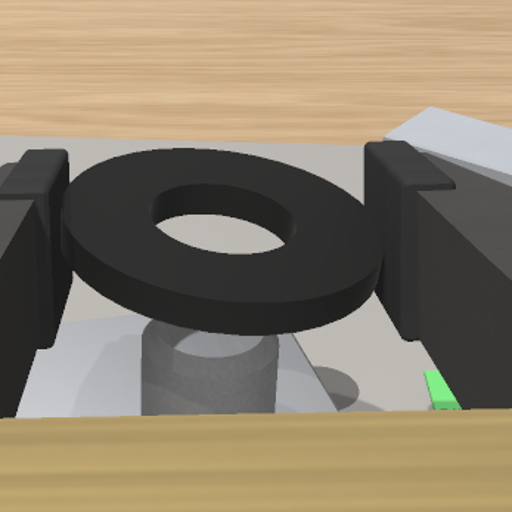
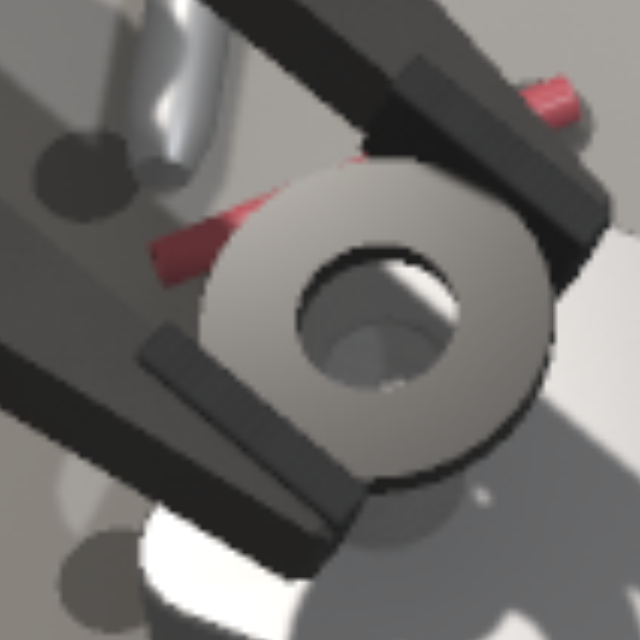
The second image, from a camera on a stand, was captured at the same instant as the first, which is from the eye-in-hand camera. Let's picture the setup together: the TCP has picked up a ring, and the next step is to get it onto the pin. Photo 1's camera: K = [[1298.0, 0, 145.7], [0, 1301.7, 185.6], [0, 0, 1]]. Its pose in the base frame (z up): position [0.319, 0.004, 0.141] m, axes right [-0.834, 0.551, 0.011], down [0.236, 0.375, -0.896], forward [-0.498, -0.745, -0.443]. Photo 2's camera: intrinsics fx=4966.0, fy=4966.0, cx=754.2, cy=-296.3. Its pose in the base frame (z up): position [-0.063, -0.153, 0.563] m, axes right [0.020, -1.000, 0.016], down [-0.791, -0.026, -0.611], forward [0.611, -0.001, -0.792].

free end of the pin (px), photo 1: (210, 327)
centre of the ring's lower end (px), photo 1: (218, 248)
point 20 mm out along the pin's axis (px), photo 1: (216, 190)
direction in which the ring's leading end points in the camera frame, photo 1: [-0.10, 0.89, 0.44]
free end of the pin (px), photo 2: (383, 376)
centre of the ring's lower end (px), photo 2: (380, 333)
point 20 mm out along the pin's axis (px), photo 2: (375, 288)
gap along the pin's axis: 11.4 mm
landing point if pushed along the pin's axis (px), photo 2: (384, 382)
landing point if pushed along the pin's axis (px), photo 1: (215, 324)
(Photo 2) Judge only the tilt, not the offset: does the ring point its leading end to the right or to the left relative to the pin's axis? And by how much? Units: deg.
right, 3°
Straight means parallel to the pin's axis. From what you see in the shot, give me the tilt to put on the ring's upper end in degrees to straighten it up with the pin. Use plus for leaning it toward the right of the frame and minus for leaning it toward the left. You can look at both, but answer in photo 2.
3°
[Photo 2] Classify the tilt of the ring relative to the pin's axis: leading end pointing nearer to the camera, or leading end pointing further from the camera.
further
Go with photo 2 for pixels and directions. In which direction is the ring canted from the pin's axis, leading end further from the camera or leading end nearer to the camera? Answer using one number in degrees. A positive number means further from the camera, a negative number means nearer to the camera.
4
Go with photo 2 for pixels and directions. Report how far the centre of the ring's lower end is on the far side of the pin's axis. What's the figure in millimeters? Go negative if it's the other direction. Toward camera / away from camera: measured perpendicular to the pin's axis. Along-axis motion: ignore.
-0.9
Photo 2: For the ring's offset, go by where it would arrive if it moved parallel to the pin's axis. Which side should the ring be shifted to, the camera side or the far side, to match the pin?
The far side, 0.9 mm.
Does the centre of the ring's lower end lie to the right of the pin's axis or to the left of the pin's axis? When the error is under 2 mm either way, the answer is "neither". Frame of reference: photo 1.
neither
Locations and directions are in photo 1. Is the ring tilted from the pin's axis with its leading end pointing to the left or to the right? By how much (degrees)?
left, 5°
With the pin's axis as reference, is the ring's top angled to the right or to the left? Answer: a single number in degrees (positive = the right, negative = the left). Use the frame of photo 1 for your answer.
5
